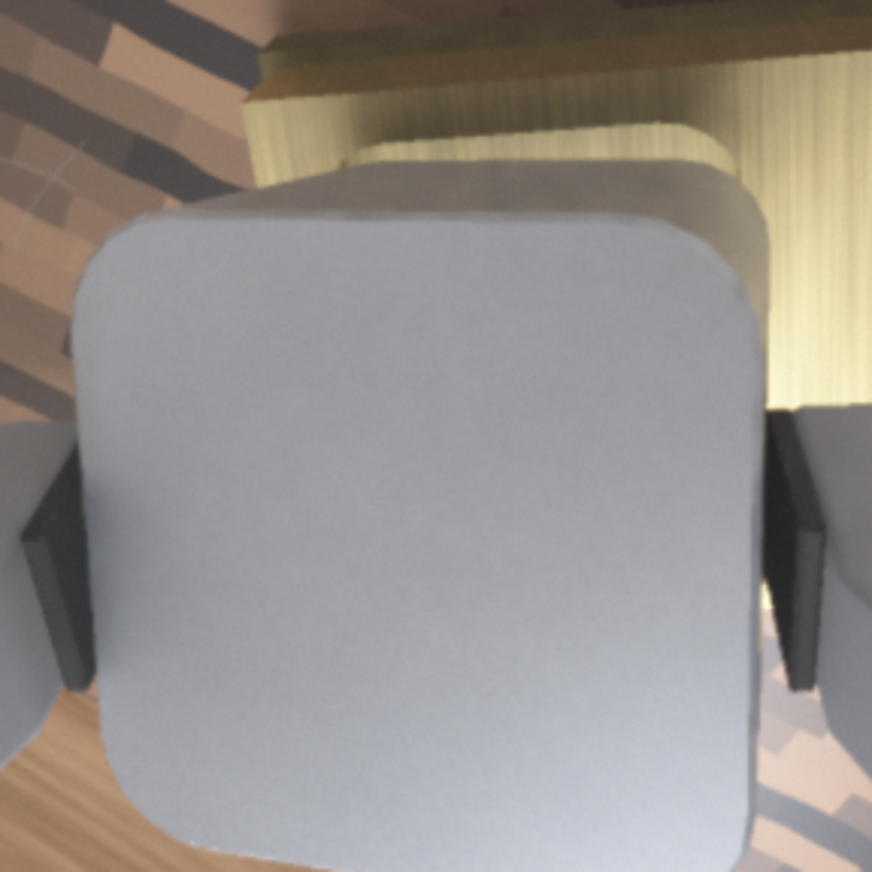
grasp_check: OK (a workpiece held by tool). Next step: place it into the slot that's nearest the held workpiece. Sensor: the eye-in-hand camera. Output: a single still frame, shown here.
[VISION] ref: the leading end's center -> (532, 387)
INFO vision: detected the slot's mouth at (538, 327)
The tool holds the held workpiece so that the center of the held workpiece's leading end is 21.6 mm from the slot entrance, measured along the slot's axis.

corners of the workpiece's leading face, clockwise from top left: (315, 165), (766, 164), (759, 619), (332, 579)
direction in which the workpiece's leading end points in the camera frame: [0.26, -0.15, 0.95]
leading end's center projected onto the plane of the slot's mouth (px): (542, 311)
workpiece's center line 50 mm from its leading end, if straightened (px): (496, 673)
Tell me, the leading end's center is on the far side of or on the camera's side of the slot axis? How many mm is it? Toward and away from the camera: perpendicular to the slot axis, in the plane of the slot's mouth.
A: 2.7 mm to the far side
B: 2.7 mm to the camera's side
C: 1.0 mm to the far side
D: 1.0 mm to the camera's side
B
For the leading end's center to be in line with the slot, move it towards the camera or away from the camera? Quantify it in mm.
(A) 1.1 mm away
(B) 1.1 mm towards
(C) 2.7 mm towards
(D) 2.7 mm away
D
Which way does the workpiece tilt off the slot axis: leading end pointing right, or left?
right
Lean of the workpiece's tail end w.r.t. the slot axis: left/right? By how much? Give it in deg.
left, 10 degrees
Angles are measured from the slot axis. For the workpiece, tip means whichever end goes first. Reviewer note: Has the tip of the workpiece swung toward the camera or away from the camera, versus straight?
The tip has swung 14° away from the camera.
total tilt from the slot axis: 17 degrees
